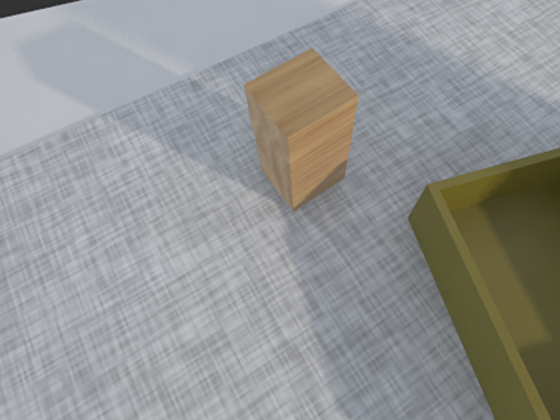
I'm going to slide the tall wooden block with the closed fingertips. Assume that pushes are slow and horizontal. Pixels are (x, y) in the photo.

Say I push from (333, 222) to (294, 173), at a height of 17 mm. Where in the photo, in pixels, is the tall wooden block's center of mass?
(302, 138)

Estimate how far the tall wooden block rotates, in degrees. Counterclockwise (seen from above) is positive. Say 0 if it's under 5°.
-32
